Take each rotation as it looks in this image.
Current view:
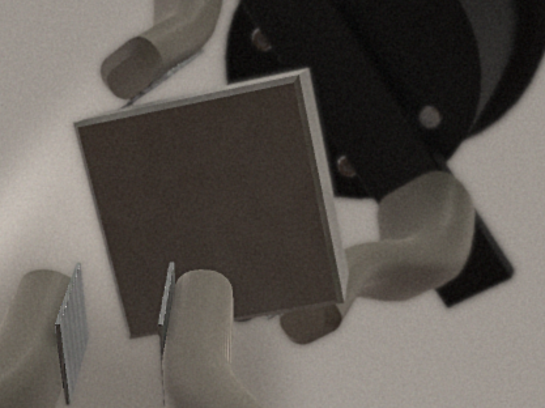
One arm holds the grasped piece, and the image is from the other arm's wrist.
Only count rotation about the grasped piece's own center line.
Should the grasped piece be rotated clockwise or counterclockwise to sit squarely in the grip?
Counterclockwise
